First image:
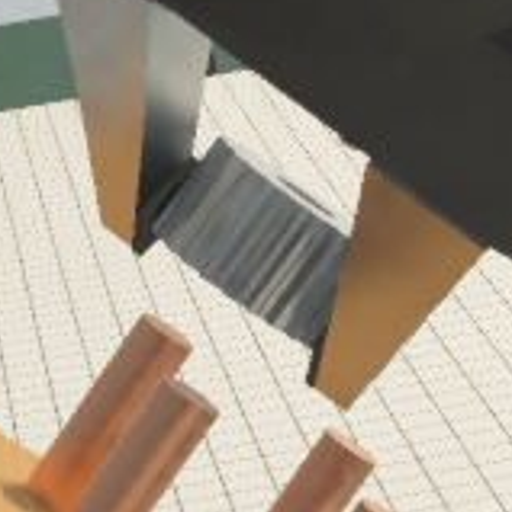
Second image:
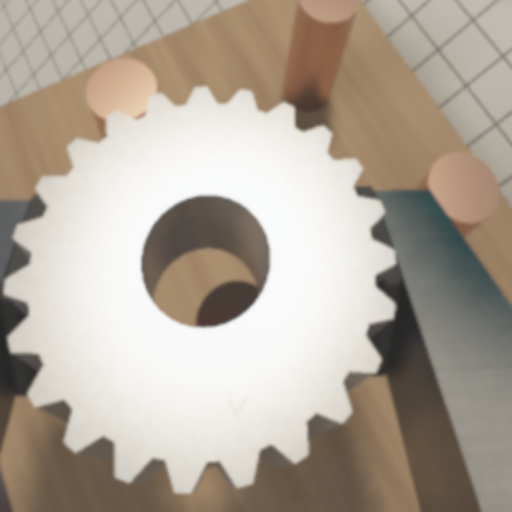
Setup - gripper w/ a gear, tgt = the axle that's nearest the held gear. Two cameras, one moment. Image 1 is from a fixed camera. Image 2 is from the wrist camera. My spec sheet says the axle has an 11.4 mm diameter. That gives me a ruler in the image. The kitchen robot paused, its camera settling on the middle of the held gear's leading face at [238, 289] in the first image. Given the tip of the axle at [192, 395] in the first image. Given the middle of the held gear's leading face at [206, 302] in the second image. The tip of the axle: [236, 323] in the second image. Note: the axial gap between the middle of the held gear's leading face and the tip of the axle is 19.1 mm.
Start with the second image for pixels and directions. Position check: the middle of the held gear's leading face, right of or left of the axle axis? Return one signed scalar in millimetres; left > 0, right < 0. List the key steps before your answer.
Leading end at [206, 302], axle at [236, 323]
Gap along the axis ≈ 19.1 mm
Pushed straight on, it lands at [208, 328]
Its miss has a component of 27.5 px left
Scale that way ≈ 7.25 px/mm
Offset = 27.5 / 7.25 = 3.8 mm
Final answer: +3.8
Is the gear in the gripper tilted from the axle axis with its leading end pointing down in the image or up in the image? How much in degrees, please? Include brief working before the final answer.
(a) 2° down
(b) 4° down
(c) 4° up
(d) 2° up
Leading end at [206, 302]
10 mm back along its center line: [206, 281]
If it were straight, that would be at [204, 285]
The difference has a component of 3.5 px up in the image
At about 10.32 px/mm, that's 3.5 / 10.32 = 0.3 mm
Its rear end leans asin(0.3 / 10) = 2° that way, so its leading end points down in the image
Final answer: a
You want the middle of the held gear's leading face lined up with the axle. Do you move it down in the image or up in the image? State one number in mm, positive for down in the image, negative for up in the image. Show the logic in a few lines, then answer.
Leading end at [206, 302], axle at [236, 323]
Gap along the axis ≈ 19.1 mm
Pushed straight on, it lands at [208, 328]
Its miss has a component of 5.0 px down in the image
Scale that way ≈ 7.9 px/mm
Offset = 5.0 / 7.9 = 0.6 mm
Final answer: -0.6
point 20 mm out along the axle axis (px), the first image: [259, 297]
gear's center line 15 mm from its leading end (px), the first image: [291, 216]
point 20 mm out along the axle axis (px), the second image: [239, 296]
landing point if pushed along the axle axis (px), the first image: [173, 381]
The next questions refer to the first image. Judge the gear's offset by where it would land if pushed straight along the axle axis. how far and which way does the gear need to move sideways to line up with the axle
3.8 mm right
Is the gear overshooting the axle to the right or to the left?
left
